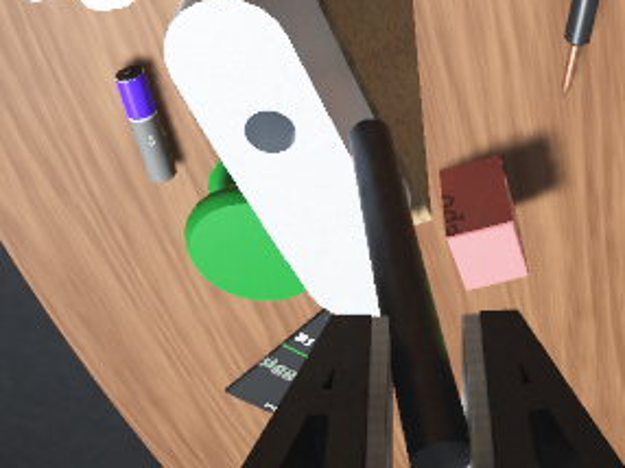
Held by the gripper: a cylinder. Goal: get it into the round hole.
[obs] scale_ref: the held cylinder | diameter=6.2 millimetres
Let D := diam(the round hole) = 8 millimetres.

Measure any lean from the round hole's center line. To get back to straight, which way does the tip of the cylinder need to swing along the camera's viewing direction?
Toward the camera

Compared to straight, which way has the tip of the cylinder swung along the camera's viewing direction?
Away from the camera

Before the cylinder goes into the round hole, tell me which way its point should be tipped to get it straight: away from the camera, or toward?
Toward

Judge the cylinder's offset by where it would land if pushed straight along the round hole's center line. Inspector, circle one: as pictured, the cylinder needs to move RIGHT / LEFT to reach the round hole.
Left

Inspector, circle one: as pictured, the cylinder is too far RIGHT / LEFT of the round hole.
Right

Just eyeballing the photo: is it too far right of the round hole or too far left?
It's too far right.

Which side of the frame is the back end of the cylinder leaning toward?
Right

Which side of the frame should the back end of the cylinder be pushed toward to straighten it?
Left

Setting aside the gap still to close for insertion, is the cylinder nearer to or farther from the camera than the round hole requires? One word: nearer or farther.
nearer

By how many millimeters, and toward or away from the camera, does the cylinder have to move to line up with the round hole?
3.7 mm away from the camera.

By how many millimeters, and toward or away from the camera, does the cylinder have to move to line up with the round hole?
3.7 mm away from the camera.
